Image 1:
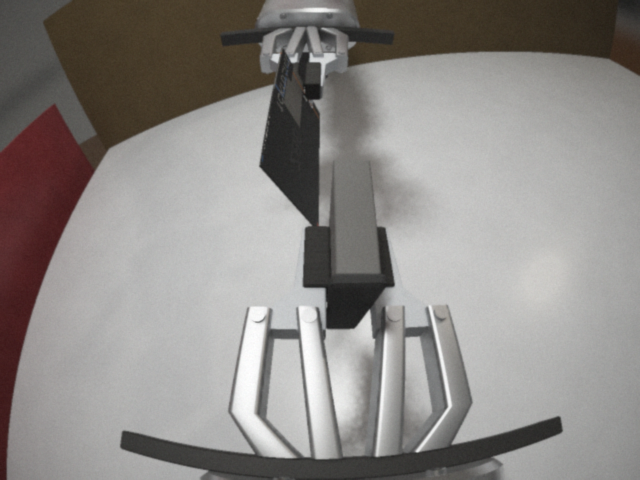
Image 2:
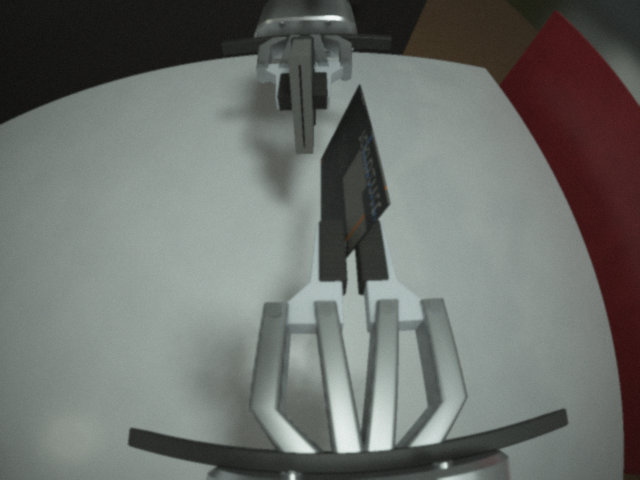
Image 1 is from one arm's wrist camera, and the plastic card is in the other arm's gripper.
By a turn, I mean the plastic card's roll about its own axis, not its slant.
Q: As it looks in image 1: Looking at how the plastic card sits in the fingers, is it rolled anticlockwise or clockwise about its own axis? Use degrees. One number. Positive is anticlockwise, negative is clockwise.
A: 22
